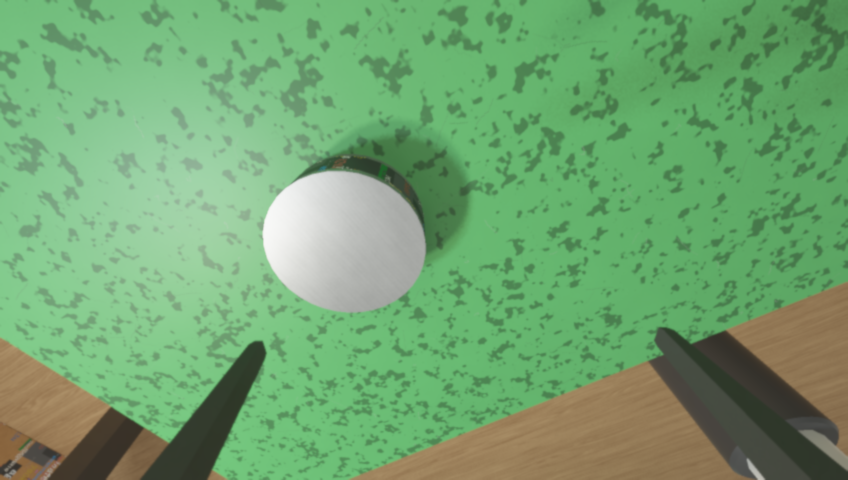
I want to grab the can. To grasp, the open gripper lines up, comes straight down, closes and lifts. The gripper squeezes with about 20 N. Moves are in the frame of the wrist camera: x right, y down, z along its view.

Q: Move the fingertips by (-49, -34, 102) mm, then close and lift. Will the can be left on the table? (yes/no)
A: no

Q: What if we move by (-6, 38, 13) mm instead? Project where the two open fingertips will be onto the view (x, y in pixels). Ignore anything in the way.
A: (264, 462) and (605, 450)

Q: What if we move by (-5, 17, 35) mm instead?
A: (296, 364) and (576, 355)

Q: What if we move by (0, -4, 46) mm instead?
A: (319, 299) and (576, 291)

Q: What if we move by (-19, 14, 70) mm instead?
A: (294, 328) and (513, 321)
